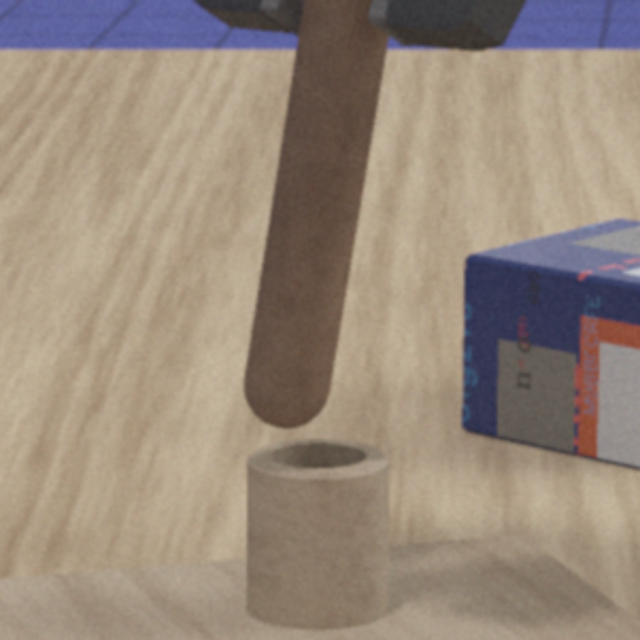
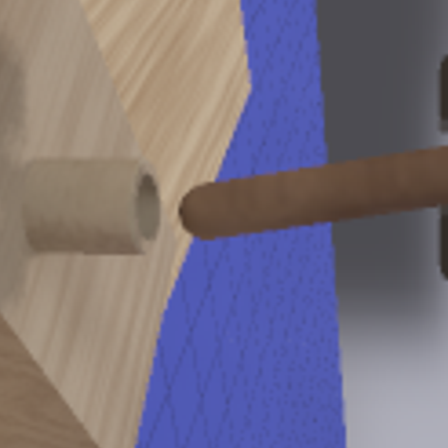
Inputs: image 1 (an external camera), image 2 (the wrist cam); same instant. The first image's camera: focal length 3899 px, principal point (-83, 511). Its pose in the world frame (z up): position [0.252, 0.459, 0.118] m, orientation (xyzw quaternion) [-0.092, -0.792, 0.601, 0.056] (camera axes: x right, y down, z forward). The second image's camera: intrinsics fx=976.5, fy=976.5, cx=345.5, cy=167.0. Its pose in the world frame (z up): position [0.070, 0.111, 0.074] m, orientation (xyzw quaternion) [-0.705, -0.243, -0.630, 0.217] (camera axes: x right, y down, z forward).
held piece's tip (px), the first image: (280, 425)
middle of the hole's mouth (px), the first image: (318, 455)
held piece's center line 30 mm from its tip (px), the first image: (341, 52)
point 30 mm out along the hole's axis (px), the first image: (319, 78)
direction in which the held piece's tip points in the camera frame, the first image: [-0.12, 0.94, 0.33]
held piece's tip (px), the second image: (180, 215)
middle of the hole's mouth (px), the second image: (147, 206)
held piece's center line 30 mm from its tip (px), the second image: (429, 177)
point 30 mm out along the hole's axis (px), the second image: (405, 207)
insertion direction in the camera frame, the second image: [-0.99, 0.00, 0.11]
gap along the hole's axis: 0.0030 m
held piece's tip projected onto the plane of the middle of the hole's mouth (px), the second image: (156, 215)
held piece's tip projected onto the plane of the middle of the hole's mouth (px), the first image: (280, 462)
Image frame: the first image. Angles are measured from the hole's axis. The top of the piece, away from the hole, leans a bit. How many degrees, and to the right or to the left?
9° to the right
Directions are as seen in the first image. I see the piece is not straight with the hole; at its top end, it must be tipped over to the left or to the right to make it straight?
It must be tipped to the left.
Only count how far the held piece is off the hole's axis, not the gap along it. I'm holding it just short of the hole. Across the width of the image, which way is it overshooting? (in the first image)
To the left.
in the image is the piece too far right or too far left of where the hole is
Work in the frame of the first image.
too far left
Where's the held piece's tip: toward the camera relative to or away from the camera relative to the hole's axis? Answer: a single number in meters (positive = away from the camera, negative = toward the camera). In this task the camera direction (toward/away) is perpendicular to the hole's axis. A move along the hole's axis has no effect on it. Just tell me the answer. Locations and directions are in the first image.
-0.0021
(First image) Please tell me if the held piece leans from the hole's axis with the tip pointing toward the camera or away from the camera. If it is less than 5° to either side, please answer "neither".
neither
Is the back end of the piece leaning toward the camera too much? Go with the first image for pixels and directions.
Yes
